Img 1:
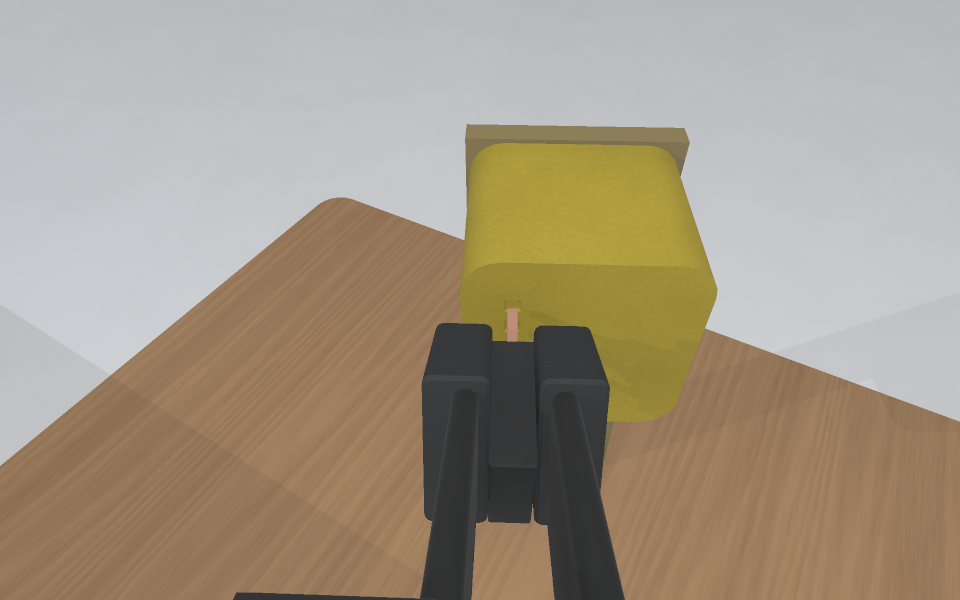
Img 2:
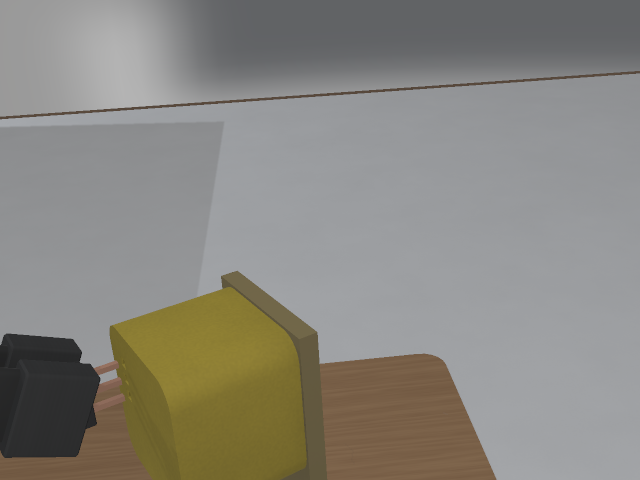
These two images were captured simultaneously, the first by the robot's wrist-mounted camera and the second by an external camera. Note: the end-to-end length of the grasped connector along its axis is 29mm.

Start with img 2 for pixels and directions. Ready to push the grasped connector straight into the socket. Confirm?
Yes. It's lined up and straight, so push it straight in.

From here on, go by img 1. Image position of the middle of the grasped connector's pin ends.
(511, 332)

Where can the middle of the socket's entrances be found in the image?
(511, 326)

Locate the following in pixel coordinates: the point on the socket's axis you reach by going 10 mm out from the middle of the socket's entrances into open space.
(511, 374)

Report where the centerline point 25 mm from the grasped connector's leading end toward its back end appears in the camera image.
(511, 468)

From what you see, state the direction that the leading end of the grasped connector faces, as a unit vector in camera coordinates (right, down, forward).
[0.03, -0.71, 0.71]

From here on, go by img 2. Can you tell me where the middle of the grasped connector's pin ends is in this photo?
(120, 380)

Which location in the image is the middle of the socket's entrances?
(126, 379)

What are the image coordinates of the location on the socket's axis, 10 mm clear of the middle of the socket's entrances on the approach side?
(88, 392)

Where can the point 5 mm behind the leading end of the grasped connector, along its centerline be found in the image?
(102, 387)

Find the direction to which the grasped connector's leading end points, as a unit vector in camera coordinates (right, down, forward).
[0.84, -0.26, 0.47]

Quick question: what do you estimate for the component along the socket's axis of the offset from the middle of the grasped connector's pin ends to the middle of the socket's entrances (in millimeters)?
1.4 mm

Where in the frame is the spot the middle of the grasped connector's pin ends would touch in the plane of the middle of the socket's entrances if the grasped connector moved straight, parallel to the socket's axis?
(126, 378)

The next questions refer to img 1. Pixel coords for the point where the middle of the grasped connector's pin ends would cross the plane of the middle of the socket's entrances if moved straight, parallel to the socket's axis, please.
(511, 326)
